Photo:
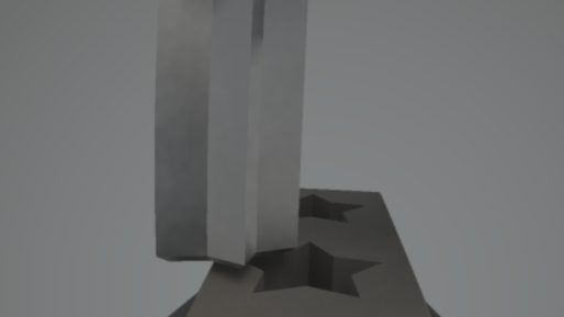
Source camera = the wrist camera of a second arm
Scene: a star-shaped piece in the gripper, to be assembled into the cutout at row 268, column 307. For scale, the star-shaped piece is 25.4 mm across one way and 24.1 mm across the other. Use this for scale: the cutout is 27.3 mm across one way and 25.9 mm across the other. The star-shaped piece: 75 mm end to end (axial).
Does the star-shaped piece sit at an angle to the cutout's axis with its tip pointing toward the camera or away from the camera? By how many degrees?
Toward, 6 degrees
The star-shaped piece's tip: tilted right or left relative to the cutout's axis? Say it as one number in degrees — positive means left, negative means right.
1
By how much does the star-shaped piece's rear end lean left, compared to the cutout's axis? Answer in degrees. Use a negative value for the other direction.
-1
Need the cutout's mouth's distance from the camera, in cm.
9.5 cm
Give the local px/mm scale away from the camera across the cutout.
2.2
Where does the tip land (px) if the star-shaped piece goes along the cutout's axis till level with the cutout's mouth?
(223, 260)
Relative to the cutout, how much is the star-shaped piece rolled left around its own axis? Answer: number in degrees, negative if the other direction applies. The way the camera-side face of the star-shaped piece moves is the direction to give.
11
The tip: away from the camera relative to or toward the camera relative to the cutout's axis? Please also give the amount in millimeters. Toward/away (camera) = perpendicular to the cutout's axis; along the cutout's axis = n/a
Away, 3.4 mm
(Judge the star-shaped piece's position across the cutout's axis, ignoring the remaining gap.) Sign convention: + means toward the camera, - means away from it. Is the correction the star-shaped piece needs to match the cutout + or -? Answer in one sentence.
The correction is +.
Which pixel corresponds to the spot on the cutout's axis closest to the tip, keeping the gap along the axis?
(308, 259)
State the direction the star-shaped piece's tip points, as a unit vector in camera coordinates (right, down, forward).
[-0.05, 0.95, 0.32]
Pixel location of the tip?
(222, 252)
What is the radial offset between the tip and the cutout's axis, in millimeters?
15.5 mm
